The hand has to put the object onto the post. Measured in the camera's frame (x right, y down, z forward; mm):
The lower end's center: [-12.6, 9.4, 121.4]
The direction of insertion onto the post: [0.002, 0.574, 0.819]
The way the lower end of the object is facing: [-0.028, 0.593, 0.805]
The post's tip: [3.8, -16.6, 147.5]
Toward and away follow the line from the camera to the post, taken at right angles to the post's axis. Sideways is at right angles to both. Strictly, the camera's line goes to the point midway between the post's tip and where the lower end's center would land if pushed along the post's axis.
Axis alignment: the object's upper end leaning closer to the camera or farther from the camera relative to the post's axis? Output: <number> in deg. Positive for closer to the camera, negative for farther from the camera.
-1

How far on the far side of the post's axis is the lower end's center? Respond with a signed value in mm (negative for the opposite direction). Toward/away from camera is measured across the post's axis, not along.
-35

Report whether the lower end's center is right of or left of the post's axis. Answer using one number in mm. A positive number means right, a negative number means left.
-18

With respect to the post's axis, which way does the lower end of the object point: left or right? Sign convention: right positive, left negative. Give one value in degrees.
-2
